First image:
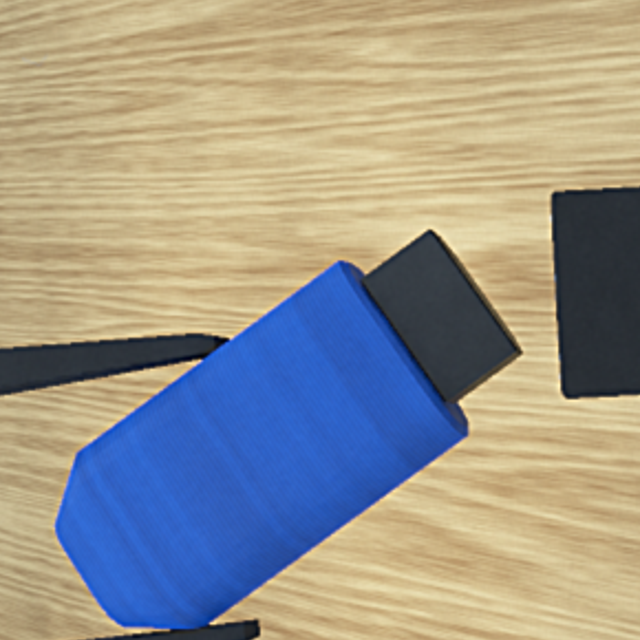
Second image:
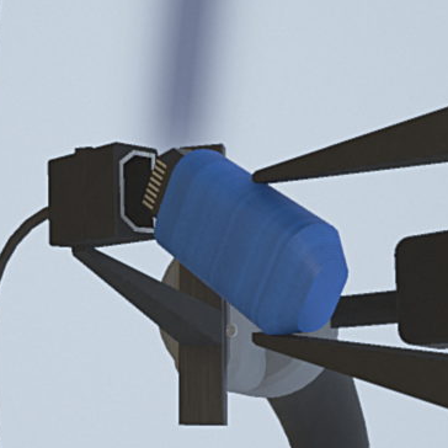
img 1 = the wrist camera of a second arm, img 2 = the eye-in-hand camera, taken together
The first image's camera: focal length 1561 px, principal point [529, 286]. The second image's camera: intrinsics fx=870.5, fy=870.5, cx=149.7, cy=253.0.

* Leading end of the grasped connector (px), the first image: [480, 292]
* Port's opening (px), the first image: [556, 298]
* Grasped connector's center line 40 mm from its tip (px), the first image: [165, 522]
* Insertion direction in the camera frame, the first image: [1.00, -0.06, -0.03]
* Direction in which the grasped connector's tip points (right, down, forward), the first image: [0.81, -0.59, -0.03]
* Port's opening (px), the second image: [138, 191]
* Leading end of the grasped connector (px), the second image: [163, 181]
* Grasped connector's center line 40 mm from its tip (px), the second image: [289, 273]
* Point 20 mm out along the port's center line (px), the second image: [206, 177]
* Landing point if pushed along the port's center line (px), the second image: [138, 186]
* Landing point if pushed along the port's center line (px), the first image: [556, 288]
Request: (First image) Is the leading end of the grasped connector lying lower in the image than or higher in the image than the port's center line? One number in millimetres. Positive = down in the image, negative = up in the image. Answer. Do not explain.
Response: -1.0
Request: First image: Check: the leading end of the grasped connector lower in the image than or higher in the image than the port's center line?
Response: Higher
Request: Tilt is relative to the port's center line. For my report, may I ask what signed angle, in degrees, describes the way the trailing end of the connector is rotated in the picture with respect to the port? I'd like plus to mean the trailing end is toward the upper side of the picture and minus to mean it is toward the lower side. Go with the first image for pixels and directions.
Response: -33°
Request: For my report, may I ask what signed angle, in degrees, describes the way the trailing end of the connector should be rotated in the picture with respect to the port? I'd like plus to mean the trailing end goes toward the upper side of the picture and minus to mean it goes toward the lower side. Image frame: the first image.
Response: +33°
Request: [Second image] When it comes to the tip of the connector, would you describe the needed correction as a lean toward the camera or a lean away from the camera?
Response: Toward
